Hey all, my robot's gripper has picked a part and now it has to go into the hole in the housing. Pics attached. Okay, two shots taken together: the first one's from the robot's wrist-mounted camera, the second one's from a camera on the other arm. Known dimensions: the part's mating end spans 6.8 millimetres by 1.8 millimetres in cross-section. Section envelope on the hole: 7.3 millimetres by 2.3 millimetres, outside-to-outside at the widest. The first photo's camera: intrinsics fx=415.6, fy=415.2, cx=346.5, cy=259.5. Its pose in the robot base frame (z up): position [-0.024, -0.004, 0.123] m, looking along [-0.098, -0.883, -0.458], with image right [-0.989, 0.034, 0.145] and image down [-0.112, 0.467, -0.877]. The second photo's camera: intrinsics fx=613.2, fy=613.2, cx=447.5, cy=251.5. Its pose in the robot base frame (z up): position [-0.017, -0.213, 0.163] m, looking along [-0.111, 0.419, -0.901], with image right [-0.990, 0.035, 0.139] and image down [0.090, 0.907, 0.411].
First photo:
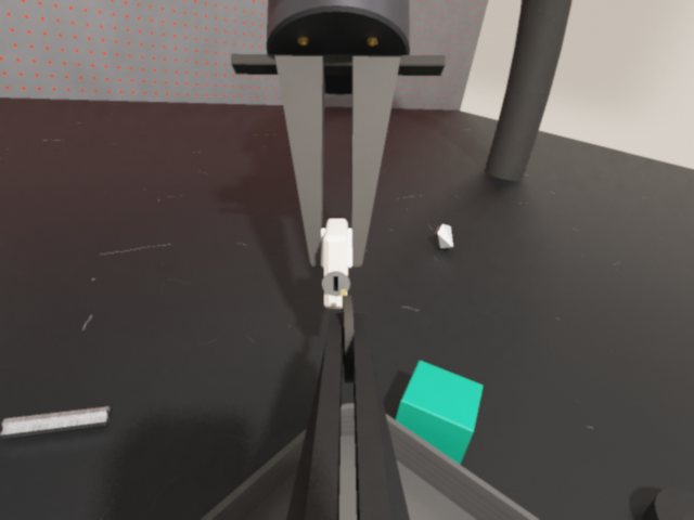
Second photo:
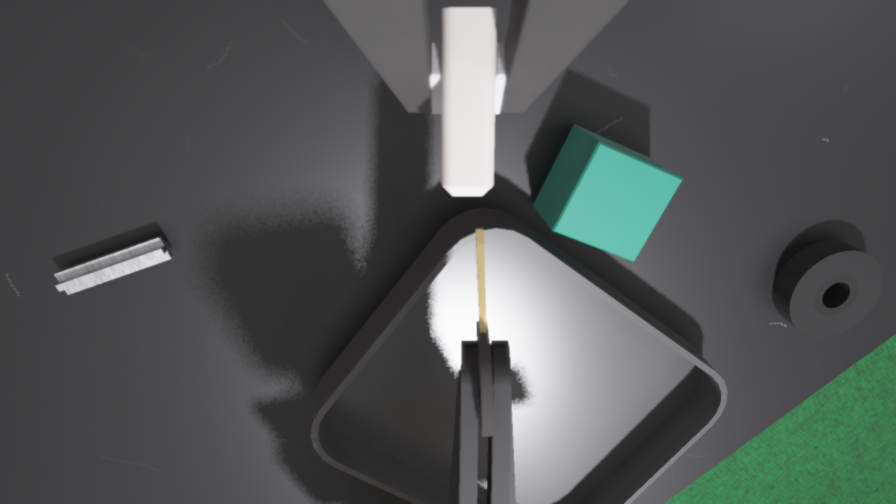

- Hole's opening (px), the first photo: (336, 283)
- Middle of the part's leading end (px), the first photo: (343, 294)
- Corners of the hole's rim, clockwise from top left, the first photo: (333, 276), (338, 276), (338, 291), (333, 291)
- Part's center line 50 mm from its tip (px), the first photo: (349, 353)
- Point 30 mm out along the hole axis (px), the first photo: (334, 312)
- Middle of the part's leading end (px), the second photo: (479, 228)
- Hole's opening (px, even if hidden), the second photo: (465, 180)
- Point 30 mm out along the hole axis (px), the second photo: (464, 299)
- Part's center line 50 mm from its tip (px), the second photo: (485, 413)
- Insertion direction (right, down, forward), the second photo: [0.00, -0.96, -0.27]
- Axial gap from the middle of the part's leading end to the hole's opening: 11.7 mm
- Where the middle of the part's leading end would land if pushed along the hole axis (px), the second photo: (480, 180)
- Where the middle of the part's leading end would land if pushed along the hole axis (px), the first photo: (343, 284)

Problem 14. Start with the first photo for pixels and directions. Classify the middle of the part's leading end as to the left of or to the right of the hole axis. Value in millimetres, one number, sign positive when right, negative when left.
3.4

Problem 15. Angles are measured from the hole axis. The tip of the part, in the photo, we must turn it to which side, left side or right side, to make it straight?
right

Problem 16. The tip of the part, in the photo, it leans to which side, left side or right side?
left
